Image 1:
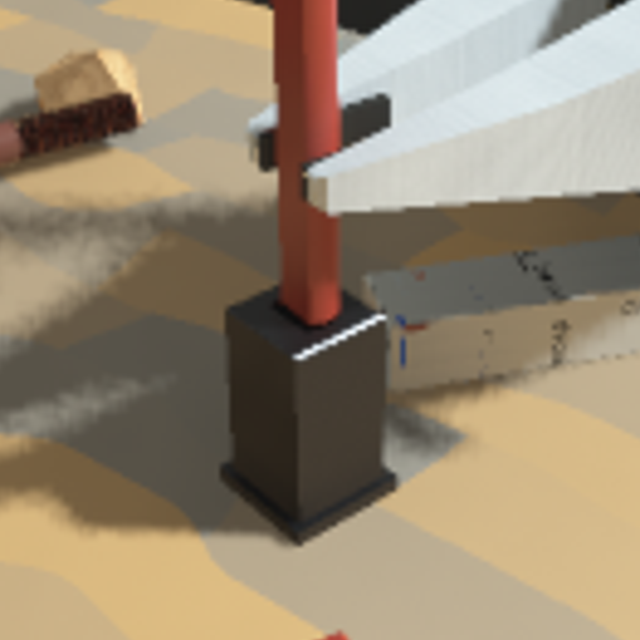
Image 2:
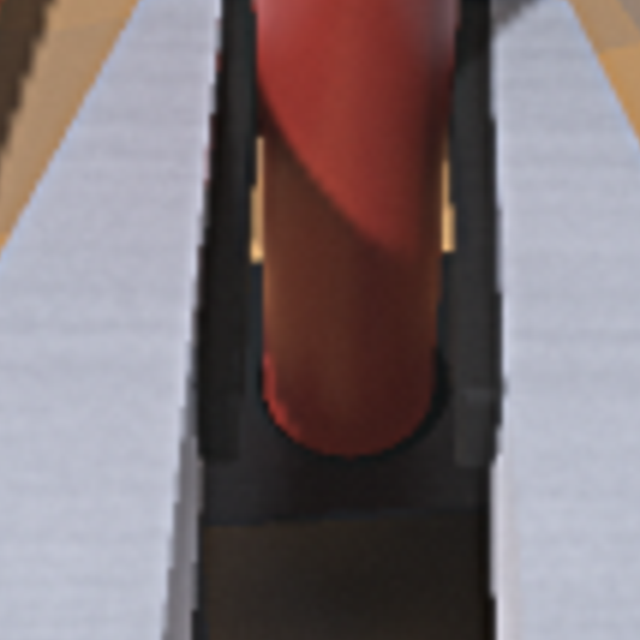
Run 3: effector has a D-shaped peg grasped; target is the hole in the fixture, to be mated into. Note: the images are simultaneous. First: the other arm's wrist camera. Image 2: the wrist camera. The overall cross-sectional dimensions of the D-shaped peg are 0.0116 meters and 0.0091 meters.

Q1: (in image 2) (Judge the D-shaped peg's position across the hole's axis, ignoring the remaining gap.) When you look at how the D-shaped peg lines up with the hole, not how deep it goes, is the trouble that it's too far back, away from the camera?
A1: No
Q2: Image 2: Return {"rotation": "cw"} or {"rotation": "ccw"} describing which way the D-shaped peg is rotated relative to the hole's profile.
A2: {"rotation": "cw"}
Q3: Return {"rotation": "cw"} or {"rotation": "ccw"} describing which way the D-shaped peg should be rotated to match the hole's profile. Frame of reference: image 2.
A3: {"rotation": "ccw"}
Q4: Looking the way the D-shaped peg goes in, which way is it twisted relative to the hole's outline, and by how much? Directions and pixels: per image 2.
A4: Clockwise, 4.4°
